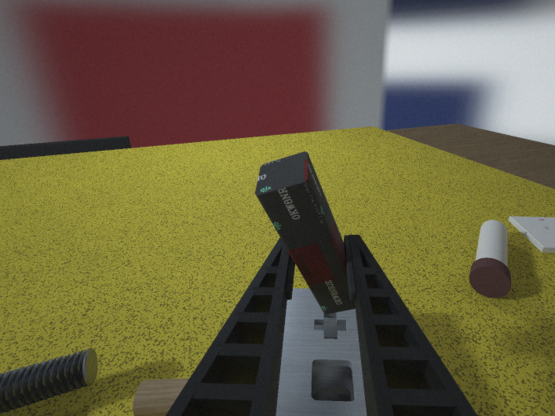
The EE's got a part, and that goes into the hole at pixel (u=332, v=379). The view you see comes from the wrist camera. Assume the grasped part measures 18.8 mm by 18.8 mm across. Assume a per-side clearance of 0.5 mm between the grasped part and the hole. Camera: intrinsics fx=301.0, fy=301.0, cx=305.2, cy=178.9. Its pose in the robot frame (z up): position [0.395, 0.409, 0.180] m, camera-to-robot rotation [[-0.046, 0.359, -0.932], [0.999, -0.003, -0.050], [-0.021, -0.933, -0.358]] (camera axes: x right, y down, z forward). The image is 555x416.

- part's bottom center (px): (340, 293)
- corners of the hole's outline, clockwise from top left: (312, 359), (351, 360), (355, 401), (310, 400)
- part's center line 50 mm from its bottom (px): (307, 223)
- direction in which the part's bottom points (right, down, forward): [0.33, 0.76, 0.56]
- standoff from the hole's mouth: 33.9 mm
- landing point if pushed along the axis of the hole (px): (339, 344)
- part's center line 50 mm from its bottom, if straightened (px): (343, 200)
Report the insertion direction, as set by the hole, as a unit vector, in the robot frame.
[0.00, 0.00, -1.00]
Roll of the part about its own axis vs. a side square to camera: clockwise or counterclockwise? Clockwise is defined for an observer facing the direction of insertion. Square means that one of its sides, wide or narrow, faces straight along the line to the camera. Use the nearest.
clockwise
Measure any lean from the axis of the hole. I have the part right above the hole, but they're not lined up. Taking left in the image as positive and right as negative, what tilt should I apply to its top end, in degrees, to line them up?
-16°
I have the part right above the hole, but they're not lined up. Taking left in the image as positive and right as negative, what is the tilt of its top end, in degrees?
16°
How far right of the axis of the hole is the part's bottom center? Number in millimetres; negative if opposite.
3.0
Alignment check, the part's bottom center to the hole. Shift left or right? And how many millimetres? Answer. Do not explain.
left, 3.0 mm
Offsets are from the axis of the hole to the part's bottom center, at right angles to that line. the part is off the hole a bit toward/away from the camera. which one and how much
away, 19.2 mm
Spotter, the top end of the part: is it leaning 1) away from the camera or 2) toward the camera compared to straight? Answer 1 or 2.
2
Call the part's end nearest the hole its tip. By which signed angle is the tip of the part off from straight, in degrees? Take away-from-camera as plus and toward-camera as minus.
+17°
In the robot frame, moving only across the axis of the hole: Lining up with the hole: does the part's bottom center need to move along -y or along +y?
-y
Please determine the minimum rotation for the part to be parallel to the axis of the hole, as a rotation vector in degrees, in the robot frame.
[-18, -16, 0]
